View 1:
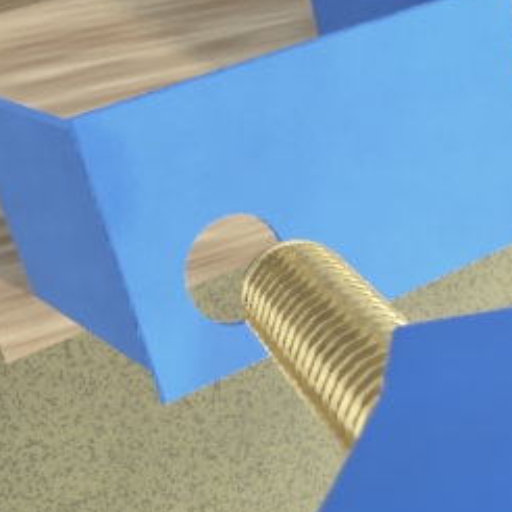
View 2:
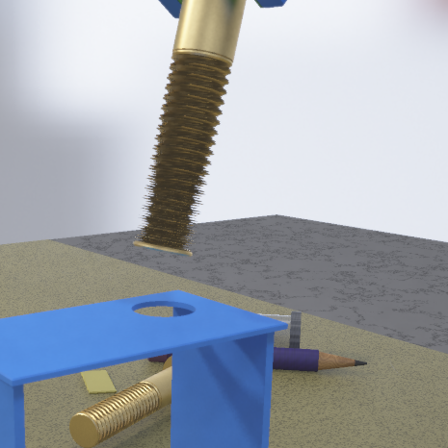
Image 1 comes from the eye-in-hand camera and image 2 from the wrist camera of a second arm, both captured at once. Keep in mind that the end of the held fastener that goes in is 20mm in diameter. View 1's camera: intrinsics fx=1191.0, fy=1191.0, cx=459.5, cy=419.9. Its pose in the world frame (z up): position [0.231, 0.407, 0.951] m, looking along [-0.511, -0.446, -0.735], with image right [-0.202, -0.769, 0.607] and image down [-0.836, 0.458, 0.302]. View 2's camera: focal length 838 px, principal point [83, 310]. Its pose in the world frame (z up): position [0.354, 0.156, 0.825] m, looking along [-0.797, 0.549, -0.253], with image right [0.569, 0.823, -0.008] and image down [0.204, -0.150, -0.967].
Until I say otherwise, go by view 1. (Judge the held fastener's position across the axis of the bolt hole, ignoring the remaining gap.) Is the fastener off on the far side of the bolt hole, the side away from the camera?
Yes
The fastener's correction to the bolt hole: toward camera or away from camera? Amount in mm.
Toward camera, 0.7 mm.
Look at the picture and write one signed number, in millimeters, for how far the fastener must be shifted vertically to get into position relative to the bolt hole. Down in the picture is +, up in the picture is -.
+0.6 mm
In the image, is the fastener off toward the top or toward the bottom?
Top
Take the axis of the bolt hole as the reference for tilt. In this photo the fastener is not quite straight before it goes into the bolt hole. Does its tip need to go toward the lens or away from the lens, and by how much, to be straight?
Toward the lens, 10°
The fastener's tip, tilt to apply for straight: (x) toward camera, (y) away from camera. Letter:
x
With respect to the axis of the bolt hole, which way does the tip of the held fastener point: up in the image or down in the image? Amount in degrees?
Up, 10°
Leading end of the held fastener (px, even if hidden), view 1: [293, 291]
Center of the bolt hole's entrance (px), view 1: [237, 270]
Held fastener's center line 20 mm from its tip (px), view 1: [329, 331]
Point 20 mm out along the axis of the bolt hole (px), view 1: [291, 294]
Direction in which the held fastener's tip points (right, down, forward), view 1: [-0.40, -0.41, 0.82]
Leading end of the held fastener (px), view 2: [162, 251]
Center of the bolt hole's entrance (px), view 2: [163, 308]
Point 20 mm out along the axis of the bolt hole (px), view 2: [164, 248]
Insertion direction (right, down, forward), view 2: [0.01, 0.97, 0.25]
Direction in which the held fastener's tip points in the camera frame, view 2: [-0.19, 0.98, 0.11]
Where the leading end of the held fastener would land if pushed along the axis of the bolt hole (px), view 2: [161, 309]
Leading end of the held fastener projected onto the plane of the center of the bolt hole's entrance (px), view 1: [241, 268]
